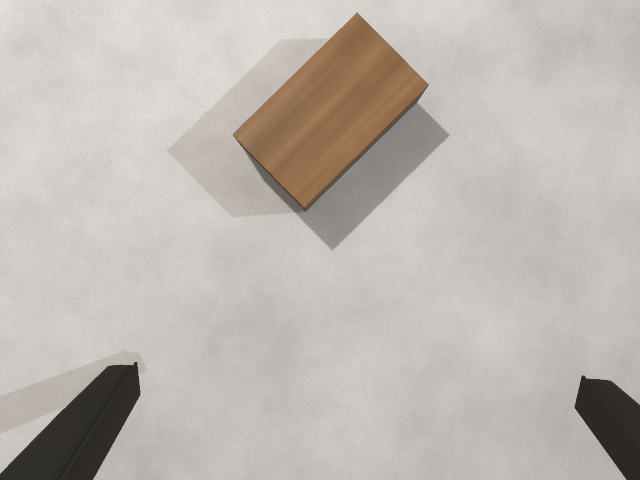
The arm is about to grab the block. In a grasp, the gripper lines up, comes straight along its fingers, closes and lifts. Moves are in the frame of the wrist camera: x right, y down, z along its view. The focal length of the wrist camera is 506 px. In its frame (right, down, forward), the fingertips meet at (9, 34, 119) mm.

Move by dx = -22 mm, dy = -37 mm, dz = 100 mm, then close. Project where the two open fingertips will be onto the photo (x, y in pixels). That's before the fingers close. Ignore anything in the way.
(169, 230) and (407, 237)

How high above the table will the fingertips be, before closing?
5 mm

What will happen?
The fingers miss it, and close on air.

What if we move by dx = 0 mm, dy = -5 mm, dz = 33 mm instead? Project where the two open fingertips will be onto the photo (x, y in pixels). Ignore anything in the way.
(178, 332) and (521, 342)

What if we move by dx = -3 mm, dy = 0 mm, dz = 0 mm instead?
(126, 378) and (564, 391)

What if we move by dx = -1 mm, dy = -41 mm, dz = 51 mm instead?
(189, 215) and (496, 224)
